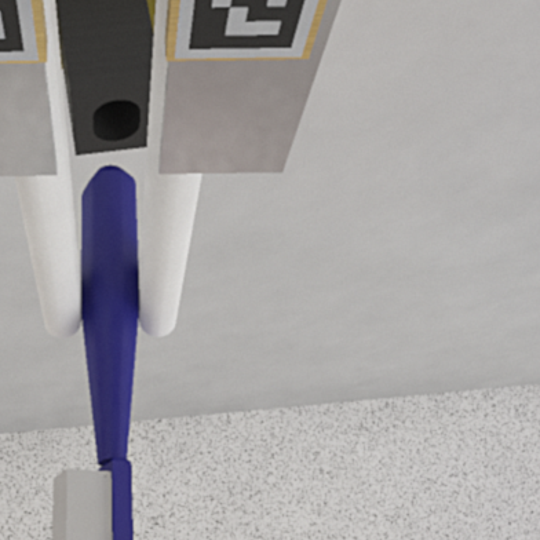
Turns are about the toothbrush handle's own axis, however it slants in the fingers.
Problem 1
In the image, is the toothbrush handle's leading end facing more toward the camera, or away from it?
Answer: away
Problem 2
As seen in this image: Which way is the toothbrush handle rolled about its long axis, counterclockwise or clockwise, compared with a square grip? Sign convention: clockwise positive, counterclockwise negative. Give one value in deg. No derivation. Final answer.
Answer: 21.3
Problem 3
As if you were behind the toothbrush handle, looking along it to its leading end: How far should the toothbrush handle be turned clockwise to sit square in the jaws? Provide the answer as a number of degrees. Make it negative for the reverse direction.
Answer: -21.3
